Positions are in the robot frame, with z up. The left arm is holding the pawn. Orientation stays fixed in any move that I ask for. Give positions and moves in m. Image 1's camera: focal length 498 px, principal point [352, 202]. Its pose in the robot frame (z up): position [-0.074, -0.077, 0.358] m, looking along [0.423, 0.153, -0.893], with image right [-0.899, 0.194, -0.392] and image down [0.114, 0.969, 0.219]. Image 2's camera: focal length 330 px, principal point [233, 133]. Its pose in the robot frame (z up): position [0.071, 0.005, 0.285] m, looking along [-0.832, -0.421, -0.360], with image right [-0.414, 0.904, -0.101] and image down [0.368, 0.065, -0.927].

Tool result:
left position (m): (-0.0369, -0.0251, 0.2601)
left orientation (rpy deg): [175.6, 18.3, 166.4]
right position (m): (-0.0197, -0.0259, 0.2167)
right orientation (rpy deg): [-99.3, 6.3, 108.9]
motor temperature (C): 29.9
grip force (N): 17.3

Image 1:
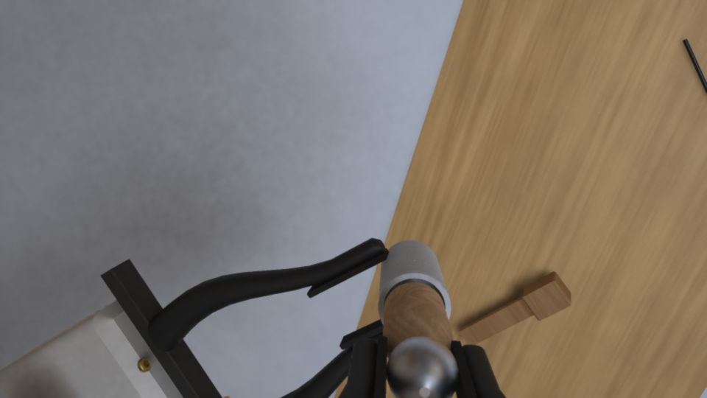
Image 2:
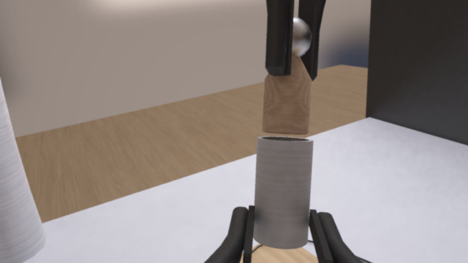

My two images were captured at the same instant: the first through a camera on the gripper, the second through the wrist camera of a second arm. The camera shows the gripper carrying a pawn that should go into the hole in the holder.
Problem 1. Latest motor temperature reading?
29.9 C

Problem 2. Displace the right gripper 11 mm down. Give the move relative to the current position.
(0.0000, 0.0000, -0.0110)
